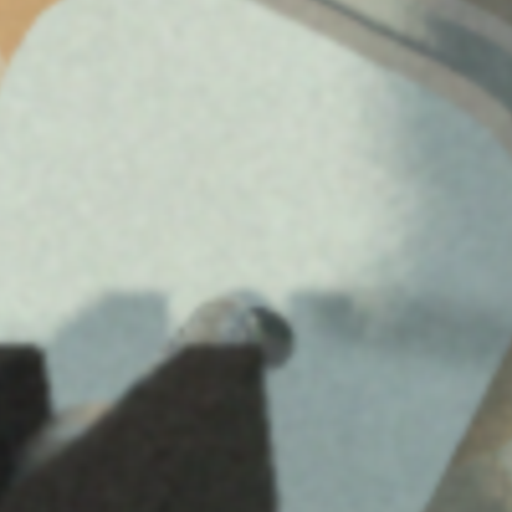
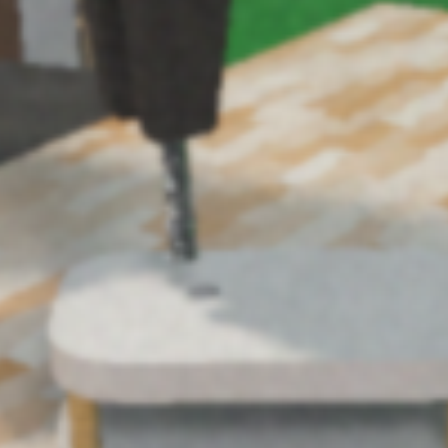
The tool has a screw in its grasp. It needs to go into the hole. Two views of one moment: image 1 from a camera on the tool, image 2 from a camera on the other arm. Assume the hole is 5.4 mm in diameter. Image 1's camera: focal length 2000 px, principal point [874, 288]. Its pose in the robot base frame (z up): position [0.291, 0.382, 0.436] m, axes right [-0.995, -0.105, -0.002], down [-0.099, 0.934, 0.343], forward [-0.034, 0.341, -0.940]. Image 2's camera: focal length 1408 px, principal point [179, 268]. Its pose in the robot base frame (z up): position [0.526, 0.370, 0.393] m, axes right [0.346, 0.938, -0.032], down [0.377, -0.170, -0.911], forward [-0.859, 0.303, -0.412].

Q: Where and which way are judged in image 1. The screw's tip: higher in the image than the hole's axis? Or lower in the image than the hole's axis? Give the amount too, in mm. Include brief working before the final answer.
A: Tip at [226, 328], hole at [259, 339]
Gap along the axis ≈ 6.5 mm
Pushed straight in, it lands at [252, 297]
Its miss has a component of 42.8 px up in the image
Scale that way ≈ 12.43 px/mm
Offset = 42.8 / 12.43 = 3.4 mm
=> higher, 3.4 mm
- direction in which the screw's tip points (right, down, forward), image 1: [-0.05, -0.31, 0.95]
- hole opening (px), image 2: [204, 291]
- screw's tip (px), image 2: [184, 259]
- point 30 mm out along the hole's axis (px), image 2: [199, 115]
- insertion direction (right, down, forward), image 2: [0.03, 0.91, 0.41]
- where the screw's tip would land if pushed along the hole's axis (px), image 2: [185, 296]

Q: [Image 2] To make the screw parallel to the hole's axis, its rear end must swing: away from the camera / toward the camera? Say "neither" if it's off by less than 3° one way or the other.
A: neither

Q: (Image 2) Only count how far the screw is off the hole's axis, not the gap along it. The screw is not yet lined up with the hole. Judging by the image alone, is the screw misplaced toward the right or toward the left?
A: Toward the left

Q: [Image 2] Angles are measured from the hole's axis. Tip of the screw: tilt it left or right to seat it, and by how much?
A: Left by 3°

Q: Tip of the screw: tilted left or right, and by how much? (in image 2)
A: Right by 3°
